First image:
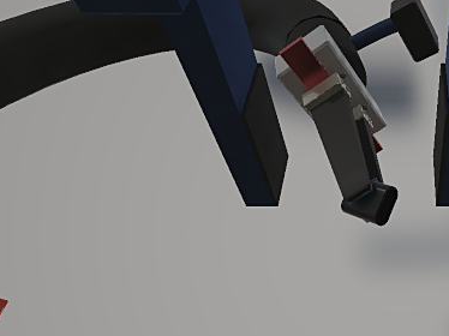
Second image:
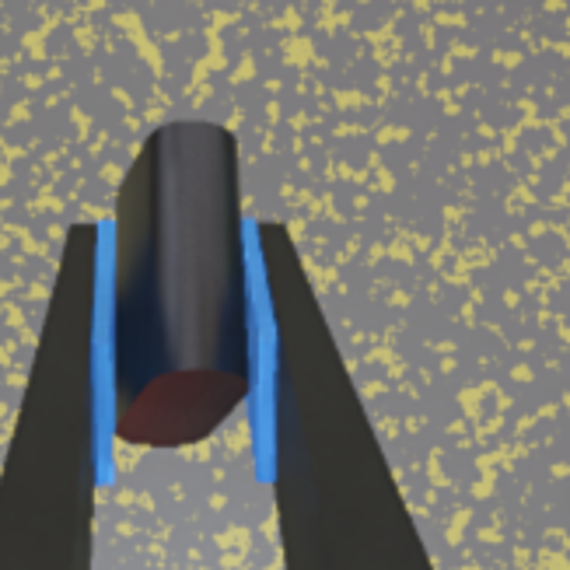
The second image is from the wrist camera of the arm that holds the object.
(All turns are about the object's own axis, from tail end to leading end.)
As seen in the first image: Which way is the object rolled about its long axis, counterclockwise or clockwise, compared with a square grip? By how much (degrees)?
17° counterclockwise
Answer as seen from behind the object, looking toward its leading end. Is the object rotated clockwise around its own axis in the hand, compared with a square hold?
Yes
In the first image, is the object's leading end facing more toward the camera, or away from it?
Toward
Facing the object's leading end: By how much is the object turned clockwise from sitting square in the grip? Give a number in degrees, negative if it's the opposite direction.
-17
